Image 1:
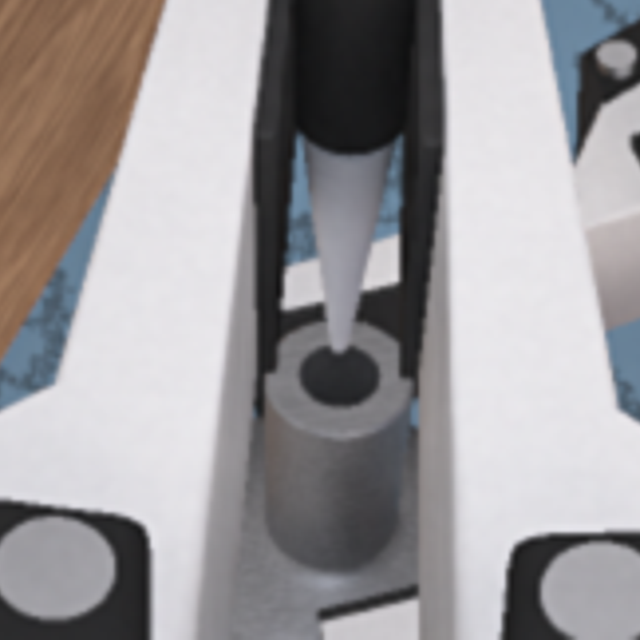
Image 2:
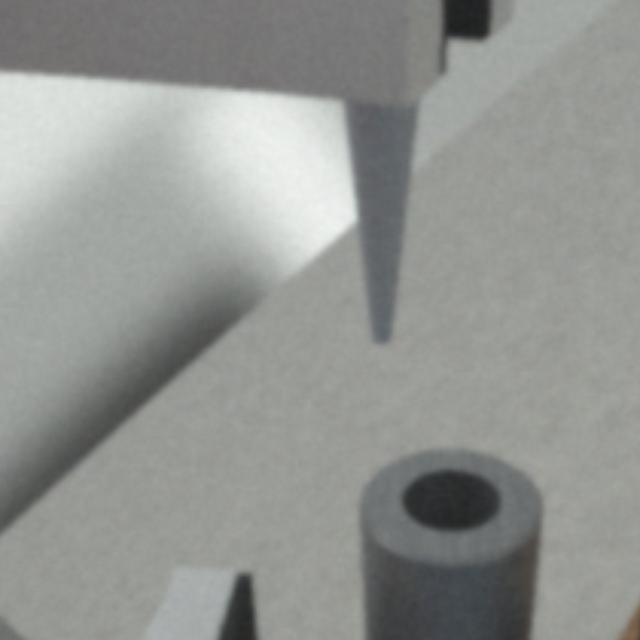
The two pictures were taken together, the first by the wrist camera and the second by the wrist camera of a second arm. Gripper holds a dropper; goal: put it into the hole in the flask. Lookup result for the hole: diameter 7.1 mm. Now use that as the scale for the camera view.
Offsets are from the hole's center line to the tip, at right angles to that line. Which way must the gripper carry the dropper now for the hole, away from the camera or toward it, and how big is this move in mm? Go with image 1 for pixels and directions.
Away from the camera, 5.2 mm.

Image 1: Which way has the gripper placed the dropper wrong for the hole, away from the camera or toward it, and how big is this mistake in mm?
Toward the camera, 5.2 mm.
